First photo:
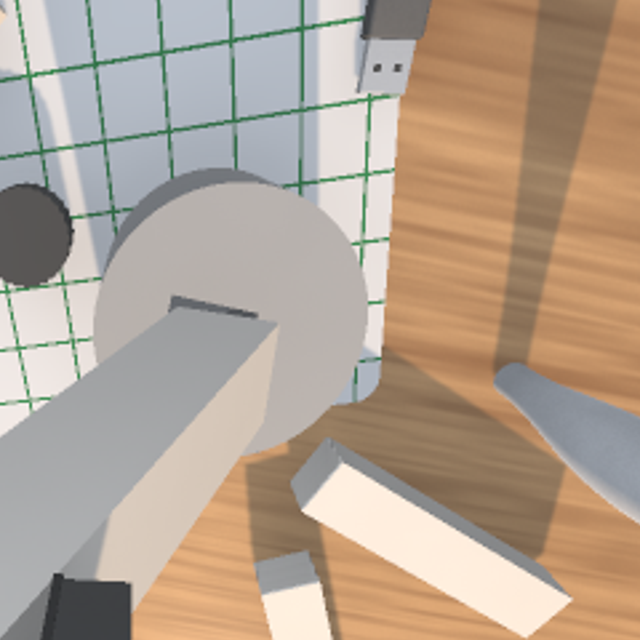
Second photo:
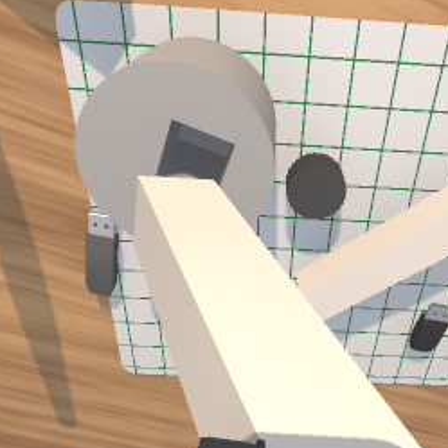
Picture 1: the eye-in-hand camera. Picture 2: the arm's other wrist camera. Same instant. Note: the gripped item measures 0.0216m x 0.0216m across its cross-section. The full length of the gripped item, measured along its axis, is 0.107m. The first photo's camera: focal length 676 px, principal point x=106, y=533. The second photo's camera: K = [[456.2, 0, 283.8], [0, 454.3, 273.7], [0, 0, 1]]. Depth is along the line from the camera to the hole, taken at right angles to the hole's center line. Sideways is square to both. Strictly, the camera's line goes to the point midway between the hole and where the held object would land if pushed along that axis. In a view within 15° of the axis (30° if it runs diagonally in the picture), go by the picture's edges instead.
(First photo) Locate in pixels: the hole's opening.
x=203, y=347

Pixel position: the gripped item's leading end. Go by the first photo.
x=222, y=364

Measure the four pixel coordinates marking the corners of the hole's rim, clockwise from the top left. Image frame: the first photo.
x=172, y=294, x=258, y=313, x=232, y=396, x=151, y=379

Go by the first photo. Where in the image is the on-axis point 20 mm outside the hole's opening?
x=210, y=372

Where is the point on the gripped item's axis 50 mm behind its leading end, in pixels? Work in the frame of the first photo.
x=123, y=468

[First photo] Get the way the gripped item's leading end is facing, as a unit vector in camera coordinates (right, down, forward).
[0.44, -0.51, 0.74]

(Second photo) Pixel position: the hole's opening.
x=194, y=161

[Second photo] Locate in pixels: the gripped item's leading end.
x=173, y=211

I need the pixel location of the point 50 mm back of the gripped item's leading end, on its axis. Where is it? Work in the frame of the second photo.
x=226, y=312

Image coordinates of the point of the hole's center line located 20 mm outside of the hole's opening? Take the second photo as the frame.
x=184, y=184

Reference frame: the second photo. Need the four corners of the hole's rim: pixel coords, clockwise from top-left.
x=171, y=119, x=235, y=144, x=215, y=199, x=155, y=177

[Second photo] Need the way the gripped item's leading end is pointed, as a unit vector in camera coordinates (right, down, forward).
[-0.41, -0.54, 0.74]

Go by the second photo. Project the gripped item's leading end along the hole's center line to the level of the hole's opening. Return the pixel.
x=189, y=173

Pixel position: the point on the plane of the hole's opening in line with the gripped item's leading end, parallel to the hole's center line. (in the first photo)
x=210, y=328

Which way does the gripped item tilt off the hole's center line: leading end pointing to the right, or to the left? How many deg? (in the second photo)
left, 22°

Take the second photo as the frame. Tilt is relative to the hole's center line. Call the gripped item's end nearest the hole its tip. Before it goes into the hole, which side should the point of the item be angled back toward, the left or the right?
It should be angled back toward the right.

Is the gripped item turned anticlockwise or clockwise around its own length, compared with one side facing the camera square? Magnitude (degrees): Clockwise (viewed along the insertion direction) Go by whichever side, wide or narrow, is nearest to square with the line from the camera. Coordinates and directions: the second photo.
clockwise, 30°

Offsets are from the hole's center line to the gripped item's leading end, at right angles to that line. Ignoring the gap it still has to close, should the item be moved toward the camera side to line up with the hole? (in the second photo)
Yes

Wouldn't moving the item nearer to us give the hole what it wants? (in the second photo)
Yes

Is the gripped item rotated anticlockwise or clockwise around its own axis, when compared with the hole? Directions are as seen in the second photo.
anticlockwise

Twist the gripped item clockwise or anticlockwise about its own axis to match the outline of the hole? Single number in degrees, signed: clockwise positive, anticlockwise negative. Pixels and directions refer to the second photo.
+9

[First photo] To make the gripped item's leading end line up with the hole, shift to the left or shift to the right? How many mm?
left, 3 mm
